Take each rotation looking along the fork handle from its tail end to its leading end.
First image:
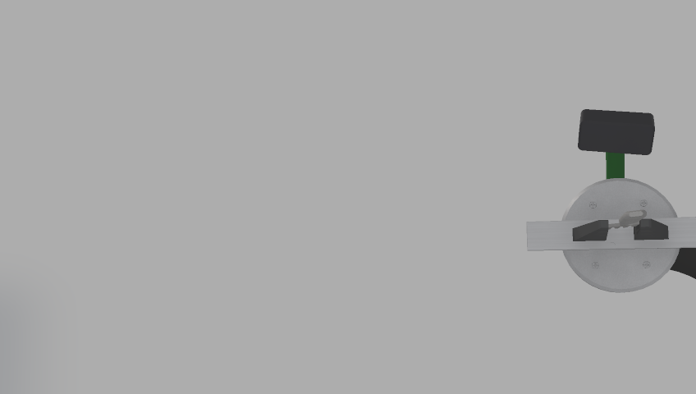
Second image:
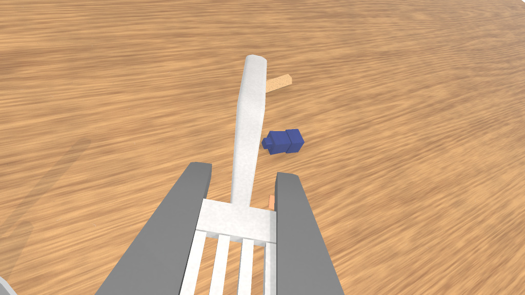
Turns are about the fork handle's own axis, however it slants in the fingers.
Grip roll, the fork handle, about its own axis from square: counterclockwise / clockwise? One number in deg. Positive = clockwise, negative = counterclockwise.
5
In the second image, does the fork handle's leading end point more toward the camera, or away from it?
away
